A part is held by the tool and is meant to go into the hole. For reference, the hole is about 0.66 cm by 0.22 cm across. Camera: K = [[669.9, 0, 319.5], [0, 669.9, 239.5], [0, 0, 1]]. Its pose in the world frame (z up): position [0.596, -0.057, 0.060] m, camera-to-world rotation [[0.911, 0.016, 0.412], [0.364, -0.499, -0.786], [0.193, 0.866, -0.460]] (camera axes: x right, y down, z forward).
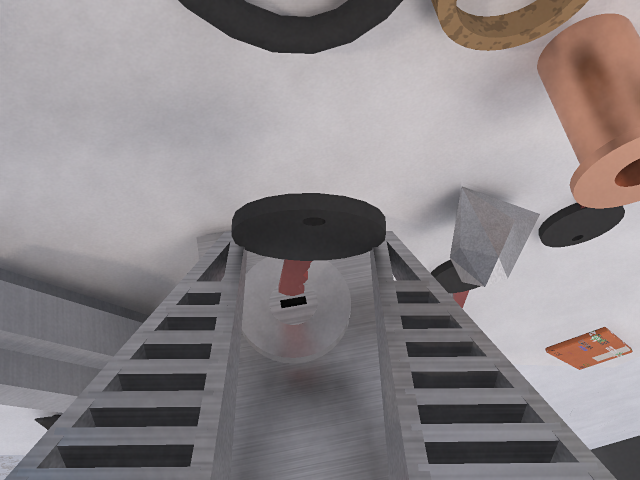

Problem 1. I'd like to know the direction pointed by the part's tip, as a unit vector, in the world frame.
[0.29, -0.94, -0.17]
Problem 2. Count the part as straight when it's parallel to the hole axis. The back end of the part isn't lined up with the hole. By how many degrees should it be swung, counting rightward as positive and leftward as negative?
-5.3°
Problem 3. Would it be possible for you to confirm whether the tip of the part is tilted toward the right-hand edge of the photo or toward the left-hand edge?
It is tilted toward the left-hand edge.
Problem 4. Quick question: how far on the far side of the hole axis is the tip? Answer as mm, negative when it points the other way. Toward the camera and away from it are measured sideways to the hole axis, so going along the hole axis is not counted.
-0.3
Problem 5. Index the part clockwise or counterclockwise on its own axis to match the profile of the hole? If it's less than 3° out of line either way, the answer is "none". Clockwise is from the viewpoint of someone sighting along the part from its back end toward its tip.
counterclockwise
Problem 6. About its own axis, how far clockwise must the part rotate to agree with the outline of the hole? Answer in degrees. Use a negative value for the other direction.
-10.4
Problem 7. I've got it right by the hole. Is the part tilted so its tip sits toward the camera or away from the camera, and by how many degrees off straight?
Tip away from the camera, 9.3°
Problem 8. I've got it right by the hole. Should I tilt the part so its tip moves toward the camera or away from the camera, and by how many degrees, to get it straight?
Tip toward the camera, 9.3°
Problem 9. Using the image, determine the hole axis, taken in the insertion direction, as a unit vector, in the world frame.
[0.36, -0.93, 0.00]
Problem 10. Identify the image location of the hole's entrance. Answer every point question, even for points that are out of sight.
(293, 302)
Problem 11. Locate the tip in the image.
(290, 292)
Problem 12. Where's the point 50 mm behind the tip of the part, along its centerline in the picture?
(312, 218)
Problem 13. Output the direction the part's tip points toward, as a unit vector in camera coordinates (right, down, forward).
[-0.12, 0.33, 0.94]
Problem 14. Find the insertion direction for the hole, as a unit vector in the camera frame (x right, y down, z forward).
[-0.01, 0.47, 0.88]
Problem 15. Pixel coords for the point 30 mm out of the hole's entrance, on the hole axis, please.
(290, 247)
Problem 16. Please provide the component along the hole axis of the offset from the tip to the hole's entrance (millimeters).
7.2 mm
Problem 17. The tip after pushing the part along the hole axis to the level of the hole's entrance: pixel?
(291, 303)
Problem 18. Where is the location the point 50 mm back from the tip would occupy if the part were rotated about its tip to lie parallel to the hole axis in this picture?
(283, 178)
